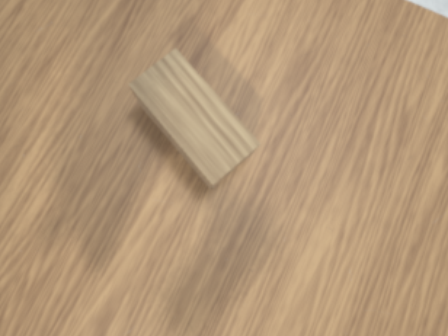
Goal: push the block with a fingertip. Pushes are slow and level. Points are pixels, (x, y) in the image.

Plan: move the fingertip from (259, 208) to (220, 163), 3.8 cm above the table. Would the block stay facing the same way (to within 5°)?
Yes
